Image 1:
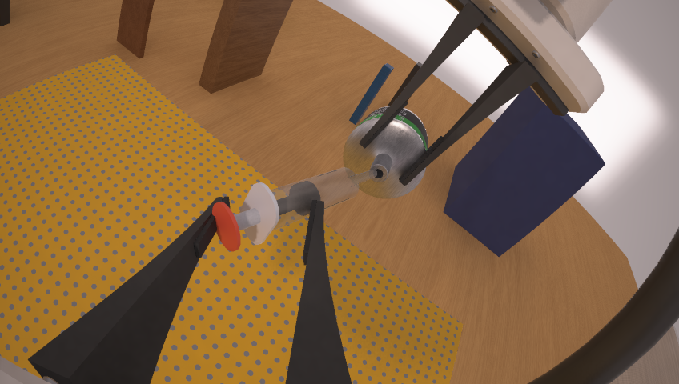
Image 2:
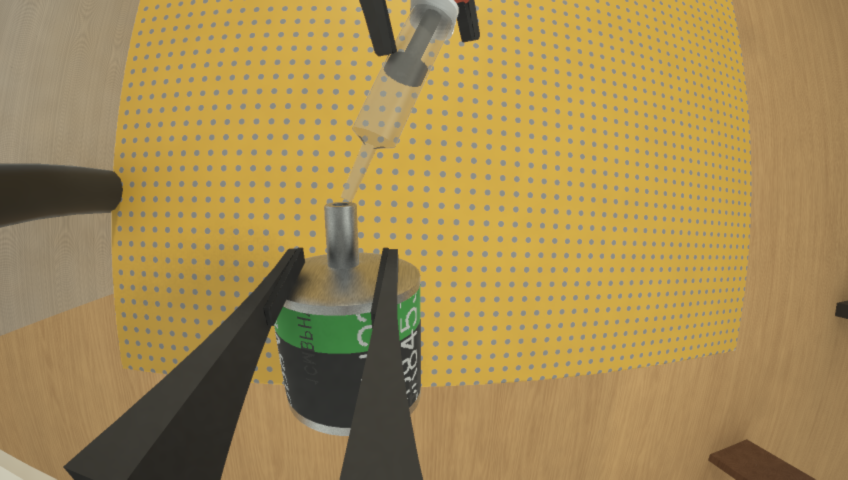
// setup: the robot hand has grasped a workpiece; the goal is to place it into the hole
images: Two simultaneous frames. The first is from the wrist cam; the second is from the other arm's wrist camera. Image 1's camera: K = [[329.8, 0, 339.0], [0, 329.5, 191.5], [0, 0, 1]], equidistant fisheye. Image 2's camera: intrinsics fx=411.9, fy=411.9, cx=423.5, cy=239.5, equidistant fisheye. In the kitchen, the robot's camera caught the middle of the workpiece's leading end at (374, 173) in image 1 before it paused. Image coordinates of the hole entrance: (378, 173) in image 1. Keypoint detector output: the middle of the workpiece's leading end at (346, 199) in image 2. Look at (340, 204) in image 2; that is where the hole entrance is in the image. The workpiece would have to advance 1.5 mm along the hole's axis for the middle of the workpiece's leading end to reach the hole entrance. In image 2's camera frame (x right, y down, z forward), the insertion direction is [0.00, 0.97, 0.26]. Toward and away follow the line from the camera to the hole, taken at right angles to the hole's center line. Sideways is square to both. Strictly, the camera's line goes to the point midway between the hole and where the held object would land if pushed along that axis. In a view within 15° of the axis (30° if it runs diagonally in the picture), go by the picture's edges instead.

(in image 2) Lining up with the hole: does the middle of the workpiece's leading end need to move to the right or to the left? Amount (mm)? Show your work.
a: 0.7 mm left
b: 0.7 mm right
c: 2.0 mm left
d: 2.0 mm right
Leading end at (346, 199), hole at (340, 204)
Gap along the axis ≈ 1.5 mm
Pushed straight in, it lands at (346, 203)
Its miss has a component of 6.0 px to the right
Scale that way ≈ 2.95 px/mm
Offset = 6.0 / 2.95 = 2.0 mm
Answer: c
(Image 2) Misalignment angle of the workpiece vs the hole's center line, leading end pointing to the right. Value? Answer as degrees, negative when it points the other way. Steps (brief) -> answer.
Leading end at (346, 199)
50 mm back along its center line: (404, 72)
If it were straight, that would be at (343, 50)
The difference has a component of 63.0 px to the right
At about 2.92 px/mm, that's 63.0 / 2.92 = 21.6 mm
Its back end leans asin(21.6 / 50) = 26° that way, so its leading end points to the left
Answer: -26
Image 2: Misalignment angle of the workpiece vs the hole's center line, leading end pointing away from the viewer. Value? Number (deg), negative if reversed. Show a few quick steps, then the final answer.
If it were straight, the workpiece would be seen about 81° from end-on
It's seen about 93° from end-on
Its back end leans 93 - 81 = 12° away from the viewer, so its leading end points toward the viewer
Answer: -12
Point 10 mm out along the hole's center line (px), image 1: (375, 180)
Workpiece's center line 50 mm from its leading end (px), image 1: (306, 197)
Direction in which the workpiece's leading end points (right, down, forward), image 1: [0.68, -0.26, 0.68]
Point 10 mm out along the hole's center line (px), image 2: (339, 174)
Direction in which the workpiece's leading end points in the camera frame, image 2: [-0.39, 0.92, -0.03]
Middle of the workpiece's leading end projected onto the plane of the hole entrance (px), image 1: (374, 172)
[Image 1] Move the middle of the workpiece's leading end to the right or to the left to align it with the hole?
Right
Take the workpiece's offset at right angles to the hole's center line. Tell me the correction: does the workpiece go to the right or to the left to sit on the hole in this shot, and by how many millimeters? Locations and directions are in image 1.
To the right, 2.0 millimeters
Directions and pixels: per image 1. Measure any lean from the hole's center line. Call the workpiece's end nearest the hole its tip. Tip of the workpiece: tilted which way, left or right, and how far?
27° to the right
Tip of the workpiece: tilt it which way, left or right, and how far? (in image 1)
27° to the left
